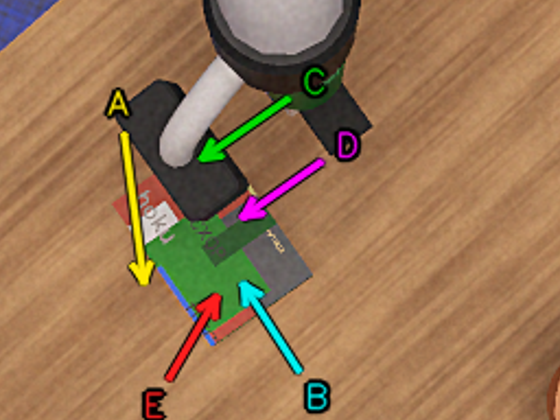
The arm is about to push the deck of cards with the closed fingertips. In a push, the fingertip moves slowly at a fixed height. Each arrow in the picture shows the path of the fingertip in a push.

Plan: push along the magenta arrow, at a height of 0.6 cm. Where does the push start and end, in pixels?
From (320, 162) to (243, 216)

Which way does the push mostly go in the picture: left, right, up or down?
left

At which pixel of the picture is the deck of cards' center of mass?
(213, 240)

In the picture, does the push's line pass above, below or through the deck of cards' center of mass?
Through it

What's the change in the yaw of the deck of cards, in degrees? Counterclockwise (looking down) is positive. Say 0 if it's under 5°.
0
